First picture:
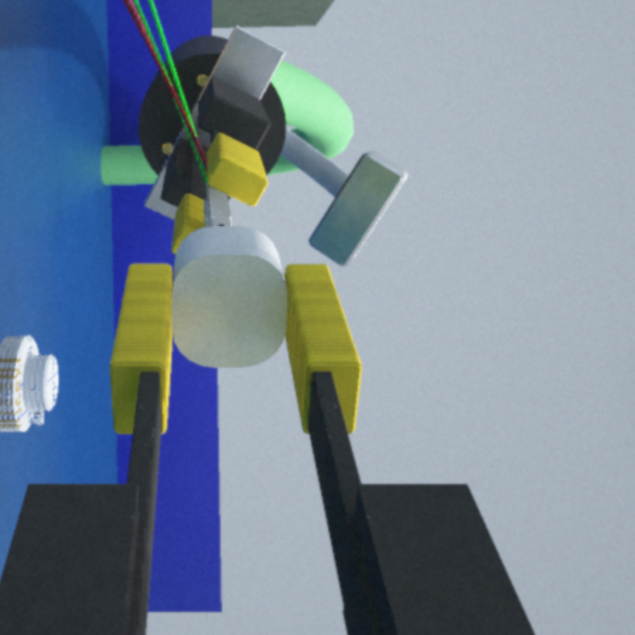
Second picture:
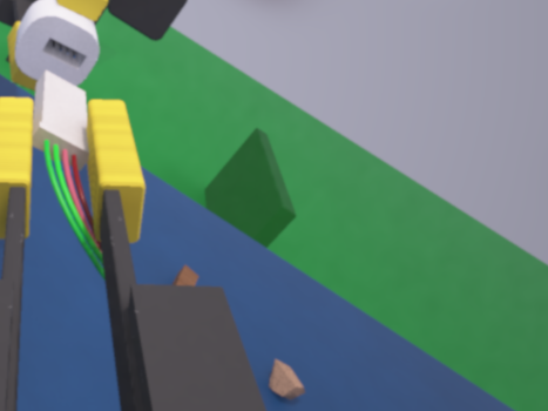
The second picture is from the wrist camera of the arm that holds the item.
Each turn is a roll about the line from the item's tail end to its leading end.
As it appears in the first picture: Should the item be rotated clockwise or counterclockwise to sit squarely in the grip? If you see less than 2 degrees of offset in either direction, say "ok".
clockwise
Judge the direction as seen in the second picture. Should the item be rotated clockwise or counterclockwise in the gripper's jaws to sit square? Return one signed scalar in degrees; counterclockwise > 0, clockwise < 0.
30
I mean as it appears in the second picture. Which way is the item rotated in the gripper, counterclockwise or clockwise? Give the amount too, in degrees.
clockwise, 30 degrees
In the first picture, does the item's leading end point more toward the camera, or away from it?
toward
